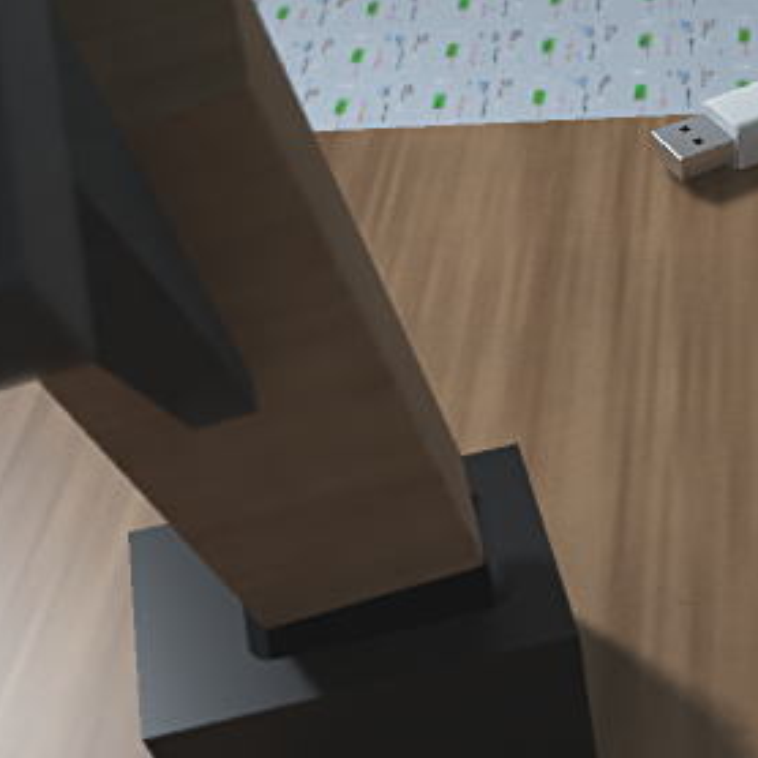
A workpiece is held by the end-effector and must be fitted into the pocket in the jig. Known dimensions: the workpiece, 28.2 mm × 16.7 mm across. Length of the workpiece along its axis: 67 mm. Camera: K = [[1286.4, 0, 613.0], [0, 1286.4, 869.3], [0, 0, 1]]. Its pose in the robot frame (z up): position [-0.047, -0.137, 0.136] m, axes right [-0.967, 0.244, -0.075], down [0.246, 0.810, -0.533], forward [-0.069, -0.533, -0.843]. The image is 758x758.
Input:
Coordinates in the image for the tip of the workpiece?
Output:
x=362, y=538
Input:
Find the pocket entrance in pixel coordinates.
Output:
x=372, y=573
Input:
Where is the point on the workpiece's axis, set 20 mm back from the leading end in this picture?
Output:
x=299, y=442
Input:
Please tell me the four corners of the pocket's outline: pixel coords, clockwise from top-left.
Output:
x=251, y=552, x=471, y=501, x=498, y=595, x=265, y=650
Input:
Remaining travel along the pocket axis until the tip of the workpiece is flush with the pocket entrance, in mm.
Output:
5.6 mm
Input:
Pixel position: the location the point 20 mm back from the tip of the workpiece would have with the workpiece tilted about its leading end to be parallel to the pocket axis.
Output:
x=317, y=399
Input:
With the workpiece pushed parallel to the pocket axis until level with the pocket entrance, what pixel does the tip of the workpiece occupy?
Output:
x=372, y=572
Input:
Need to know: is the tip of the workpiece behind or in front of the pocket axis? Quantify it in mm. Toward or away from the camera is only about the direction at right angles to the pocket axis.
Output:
0.2 mm behind
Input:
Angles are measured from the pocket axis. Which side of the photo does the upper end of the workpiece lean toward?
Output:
The left.
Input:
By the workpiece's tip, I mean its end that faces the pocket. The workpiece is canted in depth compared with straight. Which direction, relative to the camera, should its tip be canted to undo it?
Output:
Toward the camera
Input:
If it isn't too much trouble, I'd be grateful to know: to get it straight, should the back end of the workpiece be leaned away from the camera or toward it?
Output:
Away
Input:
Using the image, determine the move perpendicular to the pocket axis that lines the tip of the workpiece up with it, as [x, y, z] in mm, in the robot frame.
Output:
[0.1, 0.2, 0.0]
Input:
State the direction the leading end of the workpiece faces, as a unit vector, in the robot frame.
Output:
[-0.14, -0.26, -0.96]
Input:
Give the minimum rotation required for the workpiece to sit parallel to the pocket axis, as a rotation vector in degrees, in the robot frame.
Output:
[15, -8, 0]
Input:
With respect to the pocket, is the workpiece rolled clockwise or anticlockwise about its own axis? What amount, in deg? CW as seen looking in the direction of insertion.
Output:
3 degrees clockwise
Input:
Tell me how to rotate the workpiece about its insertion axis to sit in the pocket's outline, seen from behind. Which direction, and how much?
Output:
Counterclockwise, 3 degrees
